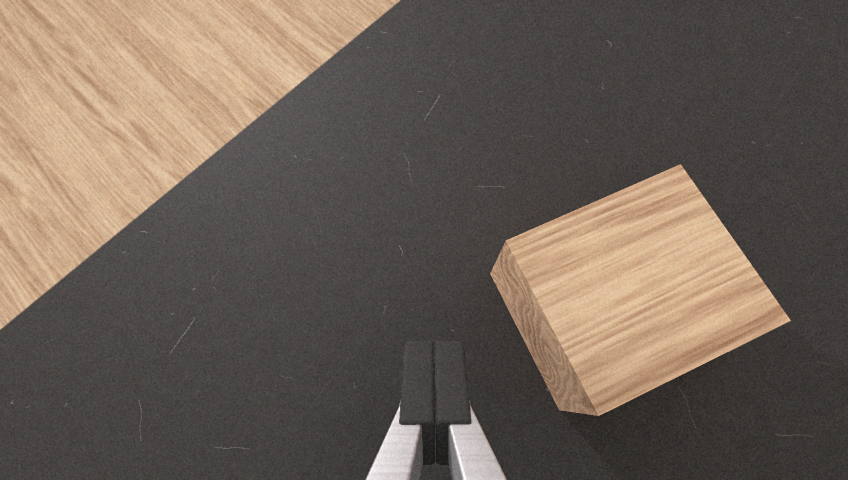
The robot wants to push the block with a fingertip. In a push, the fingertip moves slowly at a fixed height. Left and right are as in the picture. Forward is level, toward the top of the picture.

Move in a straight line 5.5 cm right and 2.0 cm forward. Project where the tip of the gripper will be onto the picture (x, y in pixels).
(592, 301)

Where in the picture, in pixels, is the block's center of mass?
(616, 293)

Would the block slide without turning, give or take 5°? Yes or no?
Yes
